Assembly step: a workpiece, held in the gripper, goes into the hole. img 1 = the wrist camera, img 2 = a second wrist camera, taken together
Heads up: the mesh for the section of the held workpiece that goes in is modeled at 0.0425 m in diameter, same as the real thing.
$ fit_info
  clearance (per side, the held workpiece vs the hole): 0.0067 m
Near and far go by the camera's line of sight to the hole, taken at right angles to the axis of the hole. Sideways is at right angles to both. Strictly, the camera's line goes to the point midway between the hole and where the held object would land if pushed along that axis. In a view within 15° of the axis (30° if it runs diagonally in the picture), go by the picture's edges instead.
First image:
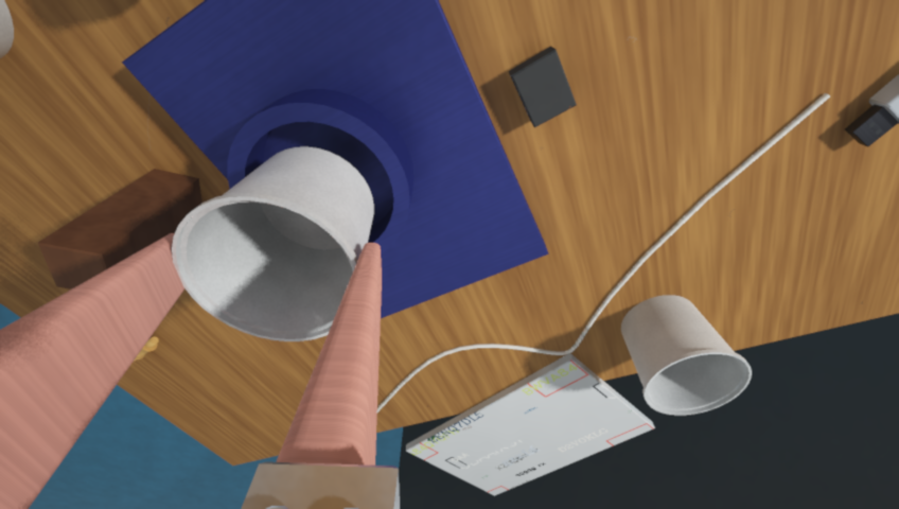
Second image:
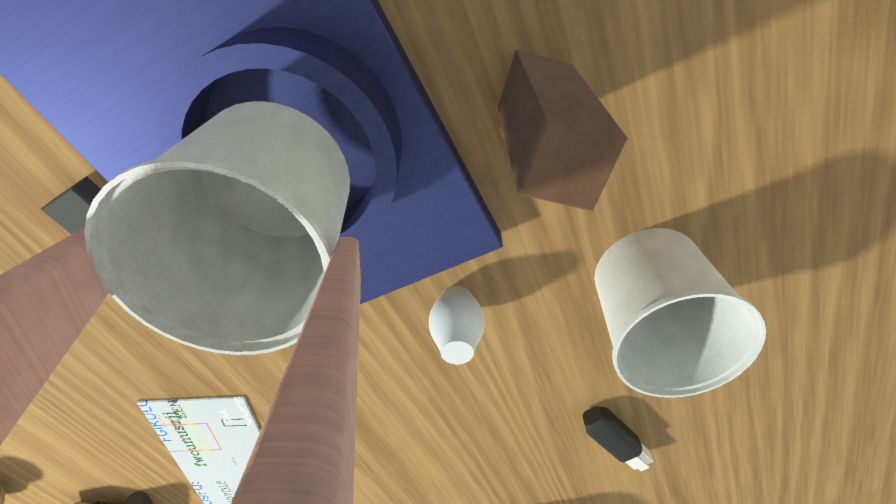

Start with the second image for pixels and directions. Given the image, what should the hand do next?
It's lined up and straight, so guide it straight in.
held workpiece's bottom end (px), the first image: [316, 202]
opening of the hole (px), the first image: [320, 195]
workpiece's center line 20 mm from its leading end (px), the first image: [298, 231]
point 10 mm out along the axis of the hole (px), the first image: [313, 208]
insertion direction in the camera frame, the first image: [0.00, -0.58, 0.82]
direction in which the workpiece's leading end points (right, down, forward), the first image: [0.00, -0.58, 0.82]
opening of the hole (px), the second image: [280, 166]
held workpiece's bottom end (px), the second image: [274, 175]
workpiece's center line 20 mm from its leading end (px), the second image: [251, 211]
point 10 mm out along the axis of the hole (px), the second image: [270, 181]
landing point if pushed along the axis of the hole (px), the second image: [280, 166]
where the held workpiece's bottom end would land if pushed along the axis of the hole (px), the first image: [320, 195]
